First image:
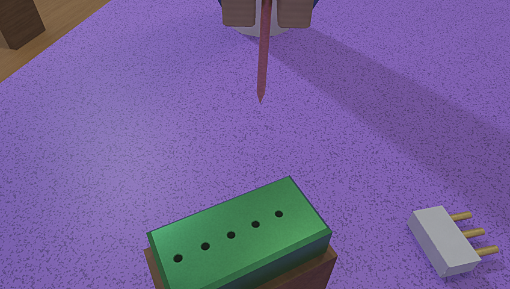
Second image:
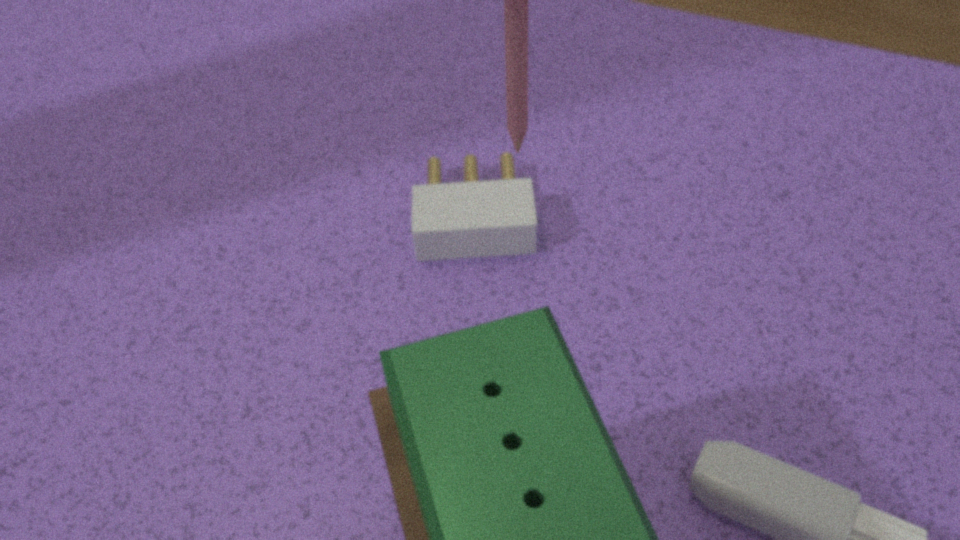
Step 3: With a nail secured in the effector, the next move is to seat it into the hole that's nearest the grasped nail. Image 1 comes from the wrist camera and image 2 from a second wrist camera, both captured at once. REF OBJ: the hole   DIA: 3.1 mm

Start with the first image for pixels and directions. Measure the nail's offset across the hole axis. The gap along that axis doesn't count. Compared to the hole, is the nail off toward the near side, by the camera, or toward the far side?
Toward the near side, 1.6 mm.
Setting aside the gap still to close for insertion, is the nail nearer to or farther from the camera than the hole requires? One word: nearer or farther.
nearer
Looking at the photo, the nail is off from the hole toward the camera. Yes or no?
Yes
